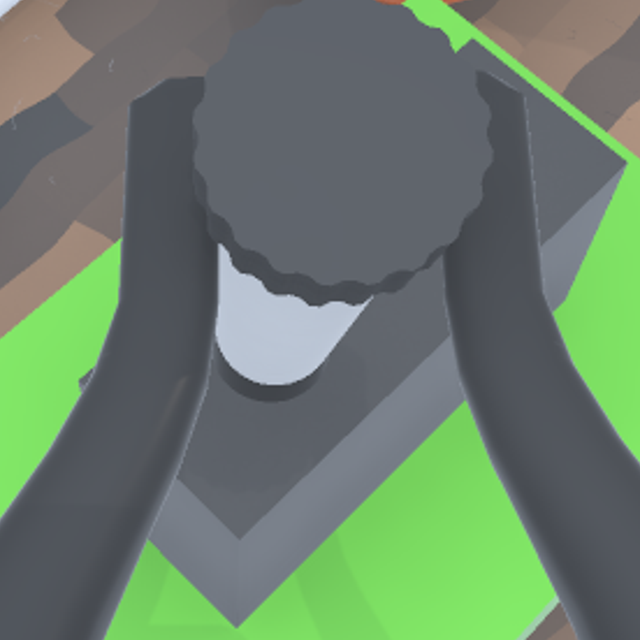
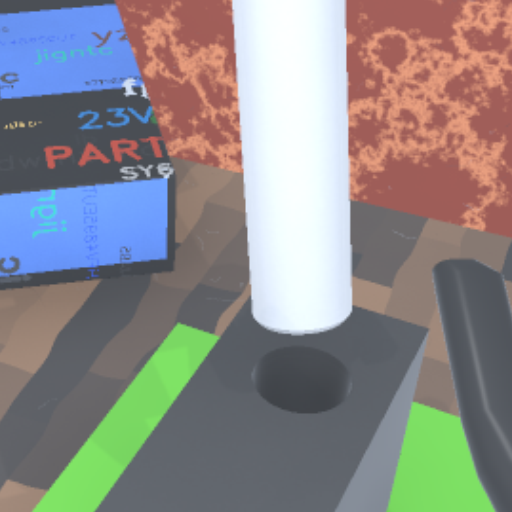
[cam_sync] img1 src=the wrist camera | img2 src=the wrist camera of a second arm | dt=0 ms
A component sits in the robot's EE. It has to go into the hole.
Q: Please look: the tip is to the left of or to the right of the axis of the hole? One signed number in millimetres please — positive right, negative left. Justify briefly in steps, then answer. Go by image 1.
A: Tip at (274, 325), hole at (270, 347)
Gap along the axis ≈ 12.0 mm
Pushed straight in, it lands at (272, 361)
Its miss has a component of 2.9 px right
Scale that way ≈ 7.3 px/mm
Offset = 2.9 / 7.3 = 0.4 mm
Final answer: 0.4
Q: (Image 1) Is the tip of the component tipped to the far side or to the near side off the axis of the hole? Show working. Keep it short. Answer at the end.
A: If it were straight, the component would be seen about 24° from end-on
It's seen about 7° from end-on
Its rear end leans 24 - 7 = 17° to the near side, so its tip points to the far side
Final answer: far side
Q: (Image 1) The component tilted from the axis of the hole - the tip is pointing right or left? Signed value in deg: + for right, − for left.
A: -2
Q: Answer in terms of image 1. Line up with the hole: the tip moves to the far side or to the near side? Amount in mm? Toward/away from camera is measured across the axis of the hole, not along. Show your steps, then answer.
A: Image 1: tip at (274, 325), hole at (270, 347)
Image 2: tip at (302, 315), hole at (301, 378)
Let g be the gap along the axis, d the offset away from image 1's camera, and s the offset to the right in image 1
s ≈ 0.4 mm
In image 1 it looks 2.8 mm out along the axis: 0.4 g + 0.92 d = 2.8
In image 2 it looks 10.0 mm out along the axis: 0.73 g - 0.62 d - 0.29 s = 10.0
Solving: g = 12.0 mm, d = -2.2 mm
Final answer: 2.2 mm to the far side
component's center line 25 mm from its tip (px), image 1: (284, 300)
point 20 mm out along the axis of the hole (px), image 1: (274, 284)
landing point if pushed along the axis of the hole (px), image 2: (295, 370)
